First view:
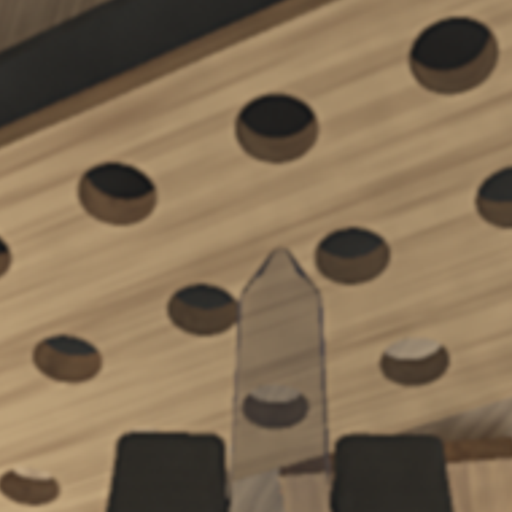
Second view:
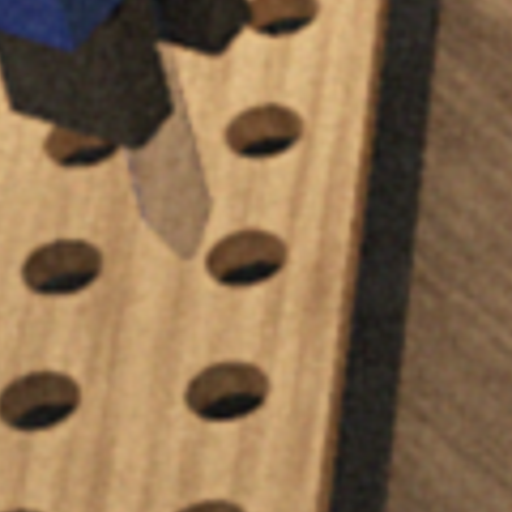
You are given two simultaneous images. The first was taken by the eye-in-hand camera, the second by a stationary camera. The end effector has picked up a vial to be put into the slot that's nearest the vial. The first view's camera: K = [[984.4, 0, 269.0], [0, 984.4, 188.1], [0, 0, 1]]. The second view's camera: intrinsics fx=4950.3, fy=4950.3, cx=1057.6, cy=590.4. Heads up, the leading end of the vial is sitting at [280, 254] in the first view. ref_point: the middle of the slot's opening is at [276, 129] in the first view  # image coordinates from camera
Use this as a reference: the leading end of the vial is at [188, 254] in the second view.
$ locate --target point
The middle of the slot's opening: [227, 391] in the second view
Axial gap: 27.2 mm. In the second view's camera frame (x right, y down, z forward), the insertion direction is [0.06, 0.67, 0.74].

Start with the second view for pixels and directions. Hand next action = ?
It's lined up and straight, so guide it straight in.
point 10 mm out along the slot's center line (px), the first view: [276, 171]
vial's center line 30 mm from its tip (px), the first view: [279, 463]
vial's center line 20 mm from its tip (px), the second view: [159, 145]
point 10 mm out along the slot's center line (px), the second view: [213, 340]
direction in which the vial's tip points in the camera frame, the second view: [0.06, 0.67, 0.74]
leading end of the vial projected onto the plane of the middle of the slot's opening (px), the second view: [226, 395]
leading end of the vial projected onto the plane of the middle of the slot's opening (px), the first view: [281, 127]
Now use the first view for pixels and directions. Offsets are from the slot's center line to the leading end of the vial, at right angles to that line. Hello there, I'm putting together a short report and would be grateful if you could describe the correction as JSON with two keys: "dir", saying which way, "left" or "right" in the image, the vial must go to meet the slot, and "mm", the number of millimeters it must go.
{"dir": "left", "mm": 0.7}
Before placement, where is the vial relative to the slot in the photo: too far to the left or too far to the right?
It's too far to the right.
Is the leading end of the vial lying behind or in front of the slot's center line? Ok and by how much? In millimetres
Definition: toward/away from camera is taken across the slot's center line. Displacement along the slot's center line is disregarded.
in front, 0.3 mm
